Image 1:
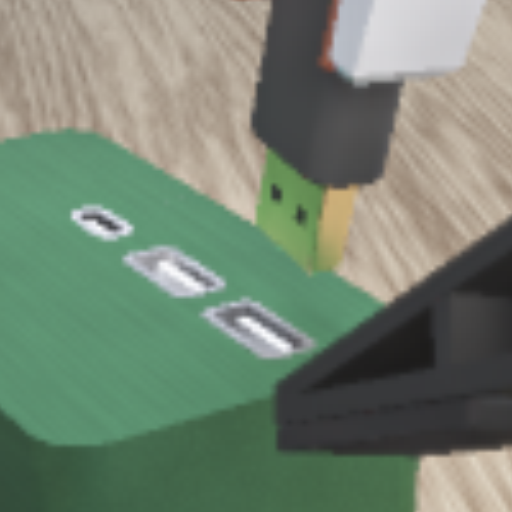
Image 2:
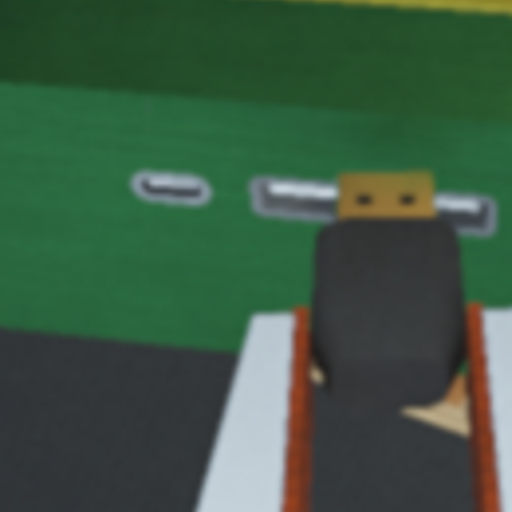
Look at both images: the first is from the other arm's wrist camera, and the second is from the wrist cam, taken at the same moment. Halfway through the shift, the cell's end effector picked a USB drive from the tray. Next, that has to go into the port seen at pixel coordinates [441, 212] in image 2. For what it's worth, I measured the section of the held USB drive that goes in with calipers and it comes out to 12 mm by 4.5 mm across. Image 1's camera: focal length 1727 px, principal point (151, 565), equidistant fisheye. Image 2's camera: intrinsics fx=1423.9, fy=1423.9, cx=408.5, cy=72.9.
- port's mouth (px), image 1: (257, 328)
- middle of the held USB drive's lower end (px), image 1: (296, 246)
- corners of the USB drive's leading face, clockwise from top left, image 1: (252, 223), (285, 218), (341, 269), (308, 275)
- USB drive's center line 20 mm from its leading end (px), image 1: (327, 88)
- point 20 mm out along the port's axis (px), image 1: (258, 158)
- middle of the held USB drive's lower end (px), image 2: (386, 185)
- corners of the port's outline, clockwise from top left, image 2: (394, 194), (487, 202), (487, 229), (395, 221)
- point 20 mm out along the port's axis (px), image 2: (418, 324)
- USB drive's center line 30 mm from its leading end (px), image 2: (389, 355)
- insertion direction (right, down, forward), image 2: [0.15, -0.60, 0.78]
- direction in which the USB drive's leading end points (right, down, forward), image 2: [-0.02, -0.54, 0.84]
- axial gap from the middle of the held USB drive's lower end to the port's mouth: 6 mm
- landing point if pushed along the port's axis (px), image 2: (393, 156)
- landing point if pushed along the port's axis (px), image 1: (295, 291)

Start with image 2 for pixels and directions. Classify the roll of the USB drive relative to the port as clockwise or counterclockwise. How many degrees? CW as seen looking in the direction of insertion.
clockwise, 1°

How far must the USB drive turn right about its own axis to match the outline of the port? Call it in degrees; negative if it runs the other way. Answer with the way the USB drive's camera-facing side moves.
-1

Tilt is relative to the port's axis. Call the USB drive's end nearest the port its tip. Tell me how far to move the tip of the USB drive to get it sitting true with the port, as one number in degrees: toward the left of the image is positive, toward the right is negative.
-9°

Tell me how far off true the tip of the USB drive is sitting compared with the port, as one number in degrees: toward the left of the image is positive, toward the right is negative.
9°

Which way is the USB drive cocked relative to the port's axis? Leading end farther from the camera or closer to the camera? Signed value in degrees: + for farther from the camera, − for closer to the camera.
6

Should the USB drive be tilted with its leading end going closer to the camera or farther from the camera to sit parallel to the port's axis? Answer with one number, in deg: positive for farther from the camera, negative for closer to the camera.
-6

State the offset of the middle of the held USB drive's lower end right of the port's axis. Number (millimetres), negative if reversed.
-8

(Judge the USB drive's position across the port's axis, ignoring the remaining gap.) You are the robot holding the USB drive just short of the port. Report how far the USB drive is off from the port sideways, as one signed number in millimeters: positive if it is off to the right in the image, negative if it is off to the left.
-8 mm

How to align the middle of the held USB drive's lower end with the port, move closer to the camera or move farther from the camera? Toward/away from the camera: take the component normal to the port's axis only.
farther

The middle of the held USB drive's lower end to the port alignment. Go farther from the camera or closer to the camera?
farther
